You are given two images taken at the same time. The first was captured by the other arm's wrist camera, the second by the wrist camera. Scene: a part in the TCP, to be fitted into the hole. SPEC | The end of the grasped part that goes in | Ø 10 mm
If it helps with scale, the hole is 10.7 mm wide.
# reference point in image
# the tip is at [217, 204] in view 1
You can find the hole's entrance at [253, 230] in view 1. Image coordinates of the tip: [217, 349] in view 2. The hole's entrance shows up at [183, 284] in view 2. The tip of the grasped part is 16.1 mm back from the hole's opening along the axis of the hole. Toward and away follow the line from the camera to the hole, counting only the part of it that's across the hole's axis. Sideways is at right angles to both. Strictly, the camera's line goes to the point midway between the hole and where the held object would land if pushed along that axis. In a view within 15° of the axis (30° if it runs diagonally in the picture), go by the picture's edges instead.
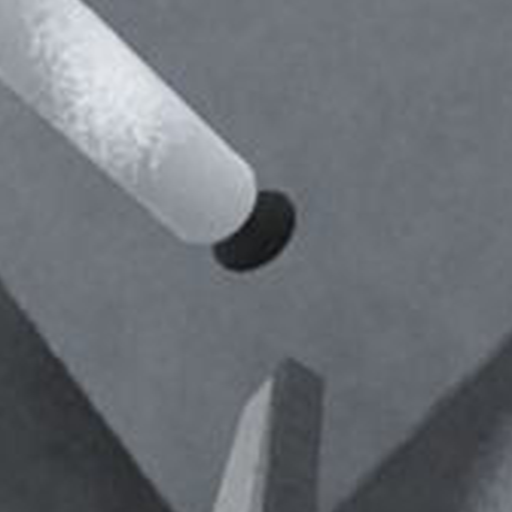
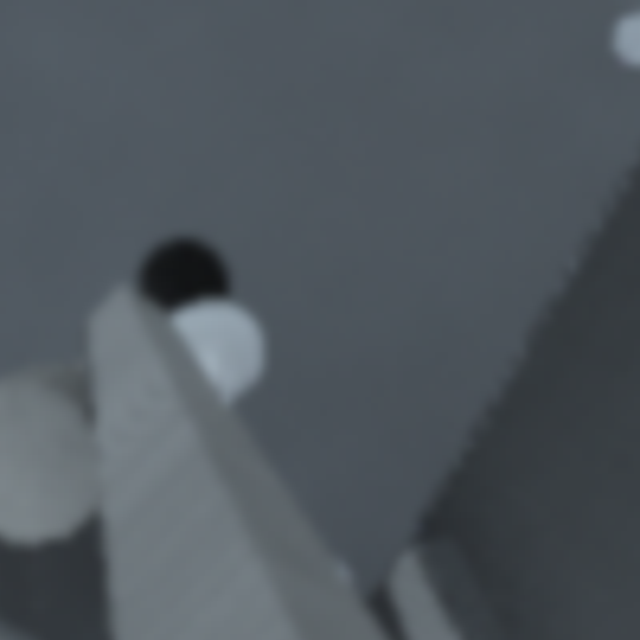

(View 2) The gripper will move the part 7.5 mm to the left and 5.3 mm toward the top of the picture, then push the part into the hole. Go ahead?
Not yet. Tilt the part's tail end 2° to the right and 2° toward the top of the picture, pivoting on its tip. Then make that move, and push it straight in.

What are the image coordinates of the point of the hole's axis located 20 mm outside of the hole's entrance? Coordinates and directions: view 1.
[165, 133]

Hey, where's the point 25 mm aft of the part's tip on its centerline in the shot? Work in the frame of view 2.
[146, 390]

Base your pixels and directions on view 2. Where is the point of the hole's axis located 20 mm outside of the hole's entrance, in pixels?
[137, 299]

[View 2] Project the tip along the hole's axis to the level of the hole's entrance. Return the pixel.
[249, 334]

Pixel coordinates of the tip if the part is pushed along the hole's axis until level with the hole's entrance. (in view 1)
[287, 281]
